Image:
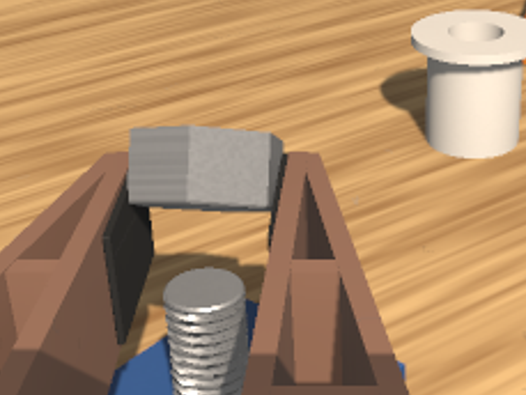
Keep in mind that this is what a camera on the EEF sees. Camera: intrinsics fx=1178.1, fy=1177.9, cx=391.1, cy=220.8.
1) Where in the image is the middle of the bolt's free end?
(203, 287)

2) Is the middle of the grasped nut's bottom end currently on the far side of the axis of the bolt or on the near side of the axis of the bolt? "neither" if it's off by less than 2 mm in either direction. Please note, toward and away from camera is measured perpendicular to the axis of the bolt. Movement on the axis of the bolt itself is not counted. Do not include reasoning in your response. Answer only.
neither

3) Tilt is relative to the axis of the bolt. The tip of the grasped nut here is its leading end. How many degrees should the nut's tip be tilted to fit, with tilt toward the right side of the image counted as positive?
8°

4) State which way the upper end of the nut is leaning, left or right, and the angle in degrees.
Right, 8 degrees

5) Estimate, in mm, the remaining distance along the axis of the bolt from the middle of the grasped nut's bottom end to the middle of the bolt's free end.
10.6 mm

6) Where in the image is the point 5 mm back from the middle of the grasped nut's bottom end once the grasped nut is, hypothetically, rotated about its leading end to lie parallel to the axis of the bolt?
(202, 169)

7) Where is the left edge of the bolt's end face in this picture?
(163, 291)

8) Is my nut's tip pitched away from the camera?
No.

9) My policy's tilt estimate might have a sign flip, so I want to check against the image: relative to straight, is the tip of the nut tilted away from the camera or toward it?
The tip is tilted toward the camera.

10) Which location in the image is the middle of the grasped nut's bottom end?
(205, 208)

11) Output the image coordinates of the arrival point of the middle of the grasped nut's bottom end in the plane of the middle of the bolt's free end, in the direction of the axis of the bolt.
(212, 285)

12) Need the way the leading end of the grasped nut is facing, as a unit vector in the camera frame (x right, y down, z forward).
[-0.04, 1.00, -0.04]
